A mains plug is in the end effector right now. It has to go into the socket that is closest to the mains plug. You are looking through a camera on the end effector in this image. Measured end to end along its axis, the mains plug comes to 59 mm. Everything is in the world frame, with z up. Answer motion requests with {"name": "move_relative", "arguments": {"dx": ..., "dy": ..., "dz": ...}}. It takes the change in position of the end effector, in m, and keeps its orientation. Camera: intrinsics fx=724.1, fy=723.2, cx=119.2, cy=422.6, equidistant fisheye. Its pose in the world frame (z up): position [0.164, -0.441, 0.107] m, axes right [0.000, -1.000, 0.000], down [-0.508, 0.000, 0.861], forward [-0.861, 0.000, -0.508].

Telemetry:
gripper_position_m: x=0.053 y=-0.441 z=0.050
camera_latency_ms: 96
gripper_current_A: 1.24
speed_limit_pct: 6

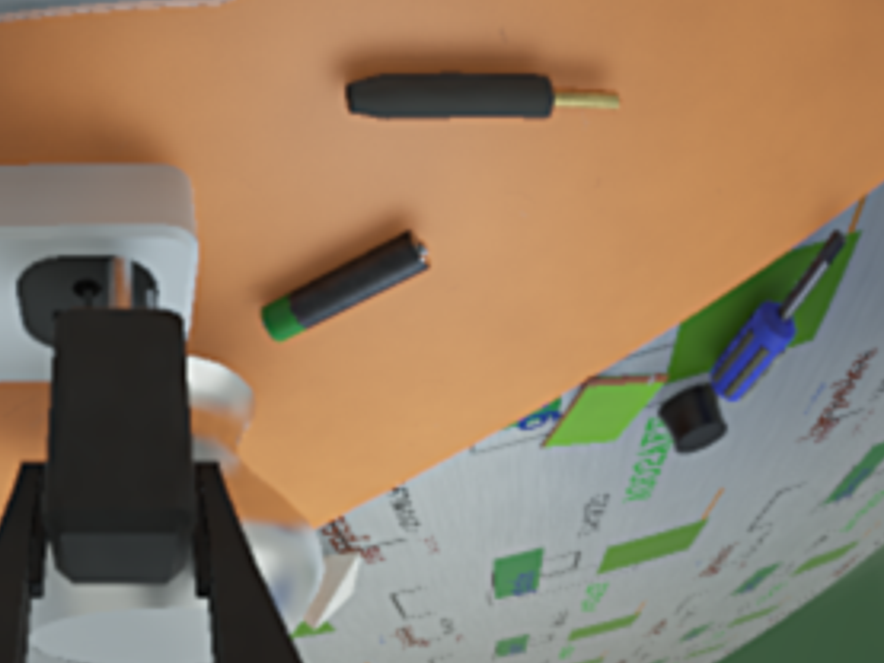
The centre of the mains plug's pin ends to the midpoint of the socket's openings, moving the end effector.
{"name": "move_relative", "arguments": {"dx": -0.009, "dy": 0.007, "dz": -0.001}}
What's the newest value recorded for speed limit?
6%
